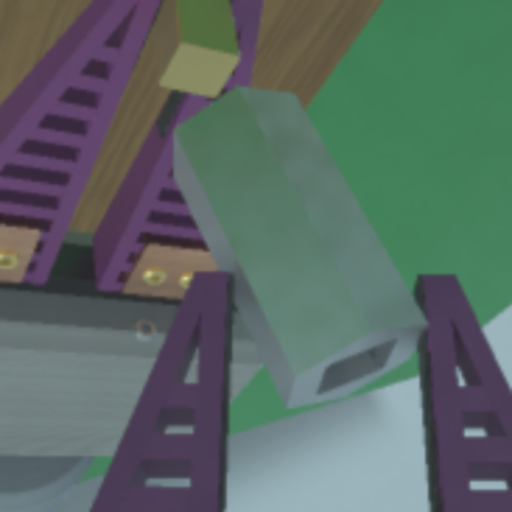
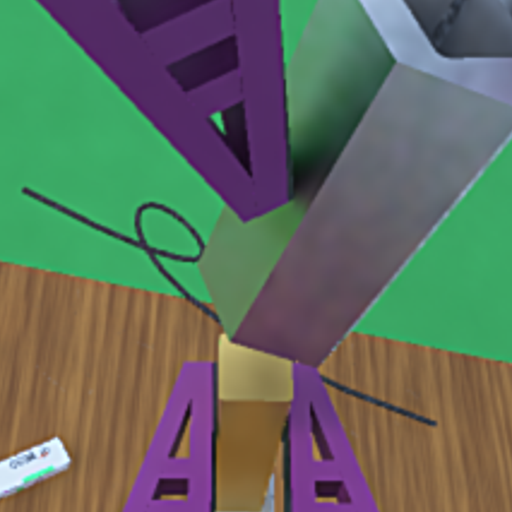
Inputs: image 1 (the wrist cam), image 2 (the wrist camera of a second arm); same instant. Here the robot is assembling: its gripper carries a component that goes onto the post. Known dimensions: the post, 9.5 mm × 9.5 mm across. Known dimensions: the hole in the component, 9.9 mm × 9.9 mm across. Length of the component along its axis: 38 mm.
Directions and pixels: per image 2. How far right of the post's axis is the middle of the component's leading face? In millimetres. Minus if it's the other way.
1.6

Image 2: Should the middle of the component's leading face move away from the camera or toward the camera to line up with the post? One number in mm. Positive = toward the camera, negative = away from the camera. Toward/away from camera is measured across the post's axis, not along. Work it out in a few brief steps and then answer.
Image 2: leading end at (281, 293), post at (255, 366)
Image 1: leading end at (232, 133), post at (199, 71)
Let g be the gap along the axis, d the offset away from image 2's camera, and s the offset to the right in image 2
s ≈ 1.6 mm
In image 2 it looks 8.9 mm out along the axis: 0.43 g + 0.9 d - 0.02 s = 8.9
In image 1 it looks 8.9 mm out along the axis: 0.74 g - 0.53 d + 0.4 s = 8.9
Solving: g = 13.6 mm, d = 3.4 mm
So: 3.4

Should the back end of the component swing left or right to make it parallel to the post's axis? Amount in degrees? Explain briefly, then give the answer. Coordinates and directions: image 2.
Leading end at (281, 293)
30 mm back along its center line: (407, 95)
If it were straight, that would be at (315, 105)
The difference has a component of 91.6 px right
At about 12.12 px/mm, that's 91.6 / 12.12 = 7.6 mm
Its back end leans asin(7.6 / 30) = 15° that way, so its leading end points left
So: 15° left

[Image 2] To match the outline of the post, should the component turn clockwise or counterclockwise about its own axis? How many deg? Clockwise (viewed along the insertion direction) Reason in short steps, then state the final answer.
Across its leading end, its midline runs from (250, 226) to (314, 364)
Matched to the post, that would run from (277, 228) to (284, 365)
So it's rolled about 21° counterclockwise
So: 21° clockwise

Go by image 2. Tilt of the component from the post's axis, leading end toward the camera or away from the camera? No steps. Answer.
Toward

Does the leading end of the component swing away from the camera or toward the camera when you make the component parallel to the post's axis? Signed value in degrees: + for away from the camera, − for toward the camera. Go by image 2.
8
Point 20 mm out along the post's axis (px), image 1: (214, 181)
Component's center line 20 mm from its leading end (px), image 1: (293, 248)
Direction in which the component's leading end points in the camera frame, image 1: [-0.42, -0.82, 0.40]
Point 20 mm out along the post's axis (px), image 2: (267, 287)
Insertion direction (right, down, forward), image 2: [-0.03, 0.43, 0.90]
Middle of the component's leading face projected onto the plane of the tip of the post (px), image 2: (271, 345)
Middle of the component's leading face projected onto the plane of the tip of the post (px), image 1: (220, 60)

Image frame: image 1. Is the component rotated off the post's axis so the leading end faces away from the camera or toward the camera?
Toward

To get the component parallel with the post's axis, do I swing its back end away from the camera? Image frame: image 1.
No
